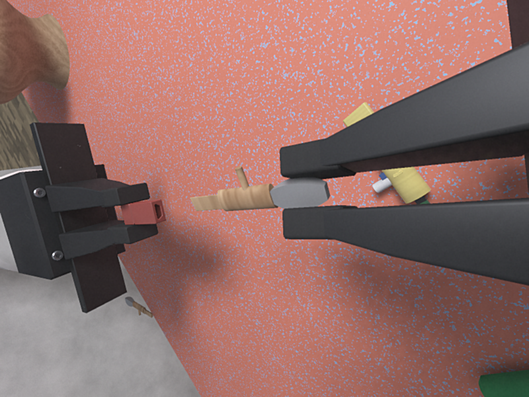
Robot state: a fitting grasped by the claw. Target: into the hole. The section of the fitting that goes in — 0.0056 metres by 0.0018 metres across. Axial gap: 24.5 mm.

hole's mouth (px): (158, 211)
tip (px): (194, 203)
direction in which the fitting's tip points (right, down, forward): [-0.84, 0.07, 0.54]
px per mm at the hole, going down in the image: 2.4
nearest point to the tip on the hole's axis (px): (200, 208)
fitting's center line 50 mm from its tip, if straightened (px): (327, 191)
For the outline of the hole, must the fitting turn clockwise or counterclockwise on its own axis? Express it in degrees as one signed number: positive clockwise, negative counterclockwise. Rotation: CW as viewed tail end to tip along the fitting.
17
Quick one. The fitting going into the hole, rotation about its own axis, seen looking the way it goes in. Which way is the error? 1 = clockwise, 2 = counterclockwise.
2
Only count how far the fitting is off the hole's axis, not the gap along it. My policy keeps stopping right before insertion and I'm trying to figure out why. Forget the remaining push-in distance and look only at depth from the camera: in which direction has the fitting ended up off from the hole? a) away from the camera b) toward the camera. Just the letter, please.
b
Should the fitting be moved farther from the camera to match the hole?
Yes
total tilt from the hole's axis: 0°
